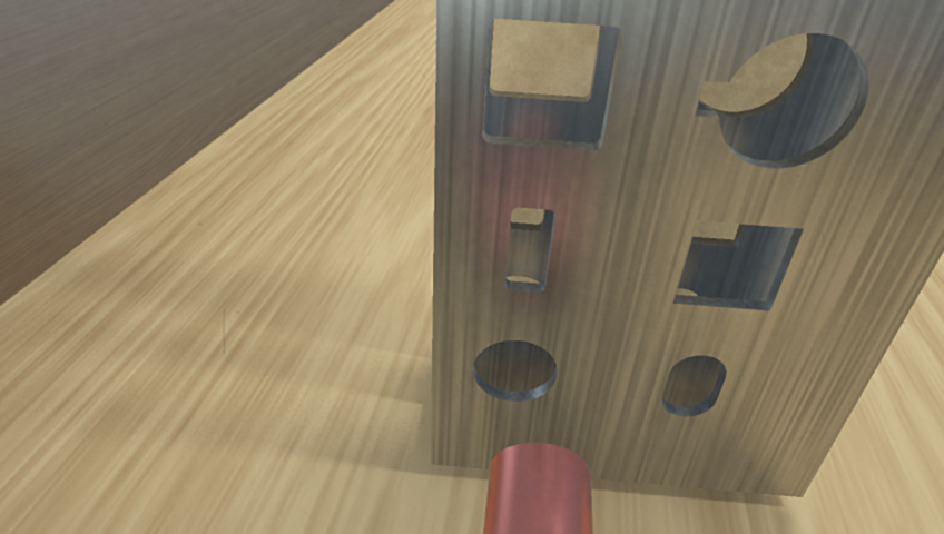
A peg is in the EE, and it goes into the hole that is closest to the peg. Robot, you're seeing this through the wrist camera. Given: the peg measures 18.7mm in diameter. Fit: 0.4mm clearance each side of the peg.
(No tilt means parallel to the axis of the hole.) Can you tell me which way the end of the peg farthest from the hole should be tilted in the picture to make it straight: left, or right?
Right

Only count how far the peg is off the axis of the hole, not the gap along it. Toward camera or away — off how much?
4 mm toward the camera.

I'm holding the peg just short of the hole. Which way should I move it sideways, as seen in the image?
Left.

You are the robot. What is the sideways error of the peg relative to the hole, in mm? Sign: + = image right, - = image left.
+5 mm

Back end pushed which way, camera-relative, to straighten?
Toward the camera.
